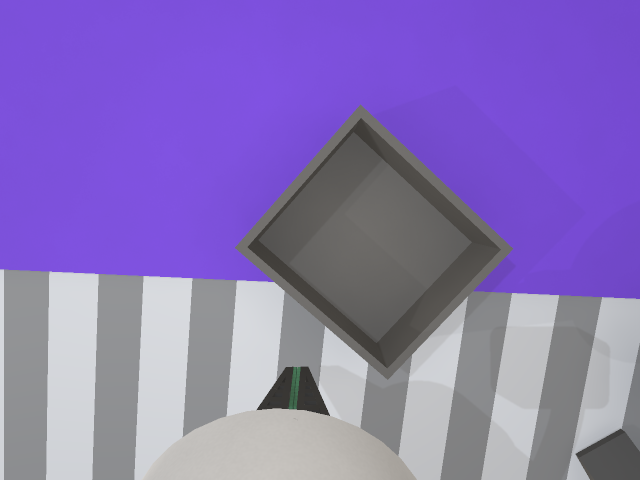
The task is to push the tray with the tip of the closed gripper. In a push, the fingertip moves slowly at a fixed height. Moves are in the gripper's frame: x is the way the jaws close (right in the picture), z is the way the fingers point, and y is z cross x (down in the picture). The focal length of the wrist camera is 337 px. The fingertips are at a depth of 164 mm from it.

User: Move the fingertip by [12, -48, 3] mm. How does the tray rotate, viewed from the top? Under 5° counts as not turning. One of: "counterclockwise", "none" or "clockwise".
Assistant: clockwise

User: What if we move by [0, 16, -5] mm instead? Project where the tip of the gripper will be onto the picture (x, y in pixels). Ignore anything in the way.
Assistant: [297, 411]

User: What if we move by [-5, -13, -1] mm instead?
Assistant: [285, 352]

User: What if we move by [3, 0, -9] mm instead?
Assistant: [302, 387]

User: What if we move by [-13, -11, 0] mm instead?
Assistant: [270, 355]

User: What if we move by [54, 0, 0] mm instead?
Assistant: [407, 374]
